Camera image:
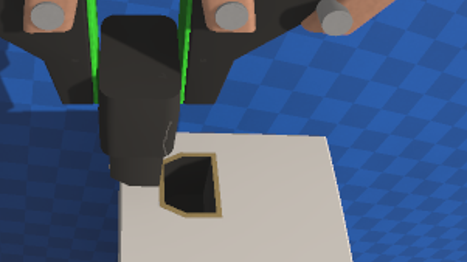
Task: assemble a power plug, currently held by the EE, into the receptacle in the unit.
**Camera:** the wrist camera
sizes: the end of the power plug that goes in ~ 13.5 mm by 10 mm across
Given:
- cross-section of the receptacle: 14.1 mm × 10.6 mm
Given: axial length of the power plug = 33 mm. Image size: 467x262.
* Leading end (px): (134, 158)
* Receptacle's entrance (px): (189, 183)
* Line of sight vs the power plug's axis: 30°
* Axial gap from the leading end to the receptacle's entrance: 3.0 mm
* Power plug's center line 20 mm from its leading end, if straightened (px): (135, 93)
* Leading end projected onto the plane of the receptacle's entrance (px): (134, 166)
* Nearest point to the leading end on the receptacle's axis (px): (190, 175)
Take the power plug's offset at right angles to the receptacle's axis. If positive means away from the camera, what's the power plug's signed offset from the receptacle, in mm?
+3.1 mm
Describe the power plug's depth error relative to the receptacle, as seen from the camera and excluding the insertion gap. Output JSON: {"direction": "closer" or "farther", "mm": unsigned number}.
{"direction": "farther", "mm": 3.1}
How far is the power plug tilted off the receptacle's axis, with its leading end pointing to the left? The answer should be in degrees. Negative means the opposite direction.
1
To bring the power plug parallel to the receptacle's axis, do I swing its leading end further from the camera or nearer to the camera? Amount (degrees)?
5° nearer
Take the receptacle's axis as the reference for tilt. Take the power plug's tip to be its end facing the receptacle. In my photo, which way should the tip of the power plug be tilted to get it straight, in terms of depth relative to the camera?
Toward the camera
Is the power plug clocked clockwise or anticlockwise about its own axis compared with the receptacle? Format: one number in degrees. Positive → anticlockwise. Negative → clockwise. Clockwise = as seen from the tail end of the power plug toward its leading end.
0
